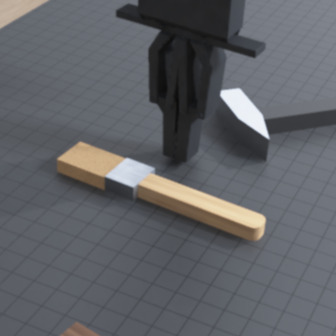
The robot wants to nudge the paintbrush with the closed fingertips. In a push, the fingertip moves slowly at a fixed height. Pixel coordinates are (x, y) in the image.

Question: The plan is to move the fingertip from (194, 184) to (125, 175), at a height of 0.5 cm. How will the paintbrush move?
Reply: It slides, and turns counterclockwise by about 5° (seen from above).
